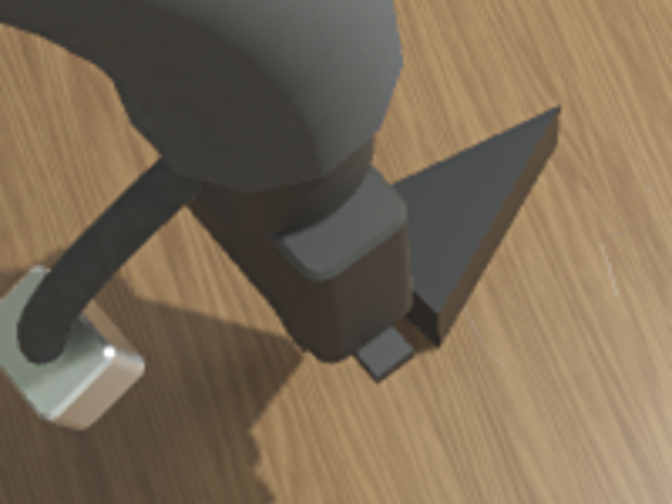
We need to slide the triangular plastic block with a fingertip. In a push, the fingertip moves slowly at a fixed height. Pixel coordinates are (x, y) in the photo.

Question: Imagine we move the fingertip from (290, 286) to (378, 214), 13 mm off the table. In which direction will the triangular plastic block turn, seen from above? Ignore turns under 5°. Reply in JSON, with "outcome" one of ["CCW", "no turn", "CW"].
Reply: {"outcome": "CW"}
